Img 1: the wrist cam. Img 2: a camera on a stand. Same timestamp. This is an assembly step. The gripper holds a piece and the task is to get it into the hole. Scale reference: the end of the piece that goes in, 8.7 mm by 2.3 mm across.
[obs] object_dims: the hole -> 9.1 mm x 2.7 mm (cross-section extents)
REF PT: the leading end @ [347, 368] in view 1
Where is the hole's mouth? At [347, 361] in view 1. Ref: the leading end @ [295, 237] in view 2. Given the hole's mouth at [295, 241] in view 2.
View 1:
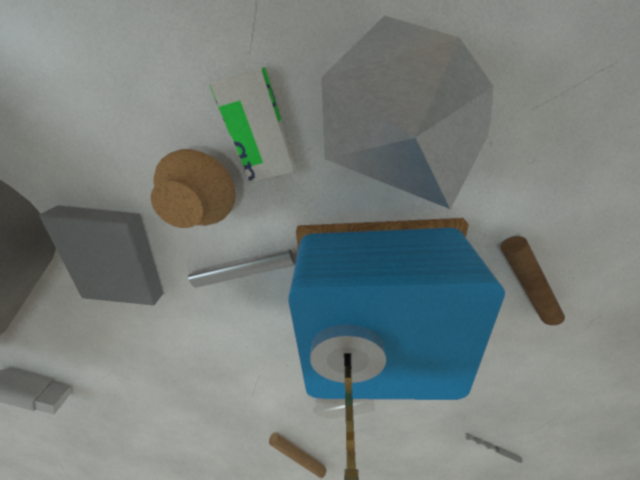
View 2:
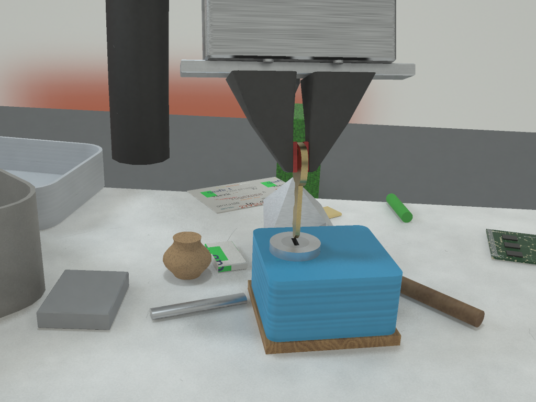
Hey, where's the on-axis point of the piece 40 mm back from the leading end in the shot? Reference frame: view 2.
[300, 163]
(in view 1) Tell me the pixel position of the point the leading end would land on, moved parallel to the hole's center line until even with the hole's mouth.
[347, 361]
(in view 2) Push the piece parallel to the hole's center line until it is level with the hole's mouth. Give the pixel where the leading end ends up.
[295, 241]
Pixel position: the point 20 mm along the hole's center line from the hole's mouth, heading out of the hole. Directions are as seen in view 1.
[349, 423]
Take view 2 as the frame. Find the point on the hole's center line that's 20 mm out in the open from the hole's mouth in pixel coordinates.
[297, 205]
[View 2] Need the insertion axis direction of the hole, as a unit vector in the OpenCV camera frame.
[-0.04, 0.93, 0.36]
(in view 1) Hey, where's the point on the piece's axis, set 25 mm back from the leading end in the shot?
[350, 454]
